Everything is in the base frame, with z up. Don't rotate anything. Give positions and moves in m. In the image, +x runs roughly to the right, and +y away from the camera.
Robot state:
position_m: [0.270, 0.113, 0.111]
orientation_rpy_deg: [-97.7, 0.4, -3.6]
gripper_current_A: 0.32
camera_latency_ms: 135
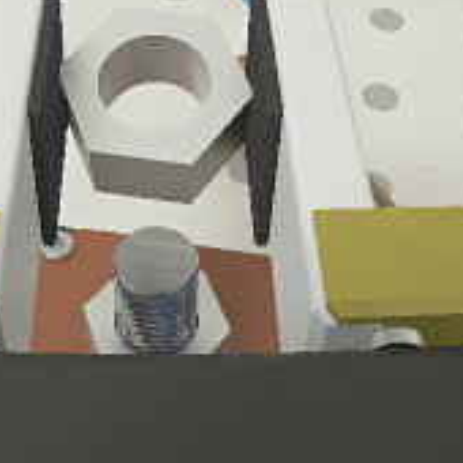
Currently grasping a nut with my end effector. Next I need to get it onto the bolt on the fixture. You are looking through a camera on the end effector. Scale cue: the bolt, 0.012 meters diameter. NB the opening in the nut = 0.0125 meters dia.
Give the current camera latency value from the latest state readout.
135 ms

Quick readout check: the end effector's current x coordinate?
0.270 m

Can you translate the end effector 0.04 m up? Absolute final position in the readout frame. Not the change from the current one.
[0.270, 0.113, 0.151]

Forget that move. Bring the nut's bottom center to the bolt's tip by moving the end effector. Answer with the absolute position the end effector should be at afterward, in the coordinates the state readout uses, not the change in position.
[0.270, 0.109, 0.088]
